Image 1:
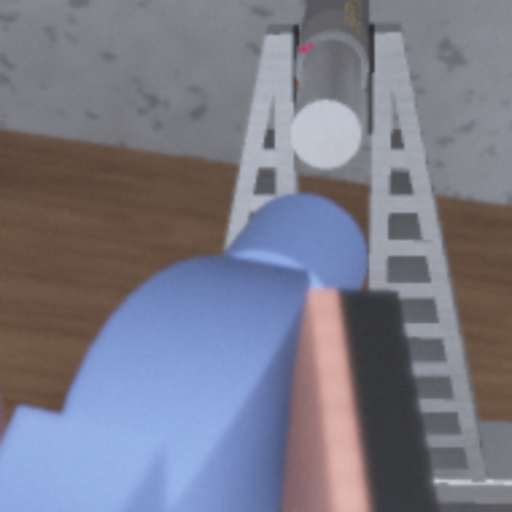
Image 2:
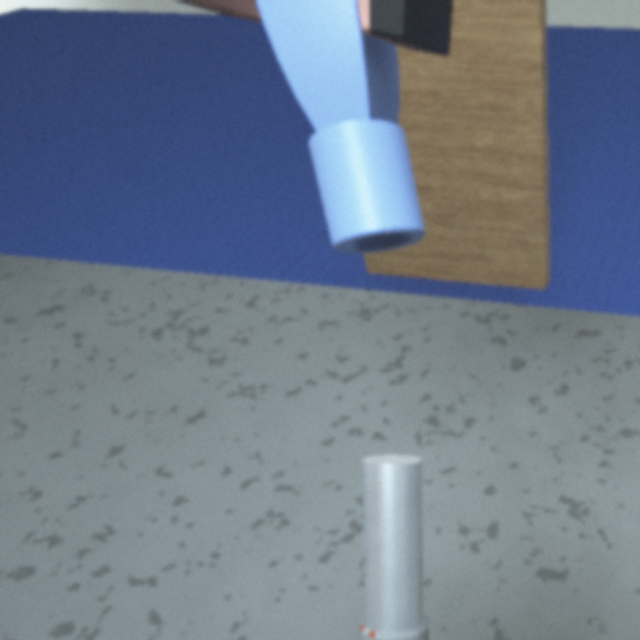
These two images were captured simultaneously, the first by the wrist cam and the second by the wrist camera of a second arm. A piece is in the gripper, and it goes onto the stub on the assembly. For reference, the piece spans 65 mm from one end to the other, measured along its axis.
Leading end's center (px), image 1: (305, 253)
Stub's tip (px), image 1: (325, 134)
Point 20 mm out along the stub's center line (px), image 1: (319, 202)
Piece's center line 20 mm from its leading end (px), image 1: (242, 353)
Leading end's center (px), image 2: (380, 242)
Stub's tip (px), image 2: (392, 459)
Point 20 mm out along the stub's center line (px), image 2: (390, 321)
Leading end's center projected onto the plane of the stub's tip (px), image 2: (384, 460)
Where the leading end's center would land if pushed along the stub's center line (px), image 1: (317, 141)
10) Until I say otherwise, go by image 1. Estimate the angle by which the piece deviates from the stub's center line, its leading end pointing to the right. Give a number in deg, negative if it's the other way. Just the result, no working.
12
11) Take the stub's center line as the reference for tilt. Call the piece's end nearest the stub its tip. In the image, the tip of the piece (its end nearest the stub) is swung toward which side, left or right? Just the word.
right
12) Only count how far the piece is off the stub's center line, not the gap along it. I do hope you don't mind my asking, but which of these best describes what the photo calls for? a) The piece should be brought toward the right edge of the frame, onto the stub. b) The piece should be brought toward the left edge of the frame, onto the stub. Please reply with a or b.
a
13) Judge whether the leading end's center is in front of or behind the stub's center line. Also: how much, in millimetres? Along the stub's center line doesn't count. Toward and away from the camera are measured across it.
0.9 mm behind
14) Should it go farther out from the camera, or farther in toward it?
Farther in toward the camera, 0.9 mm.
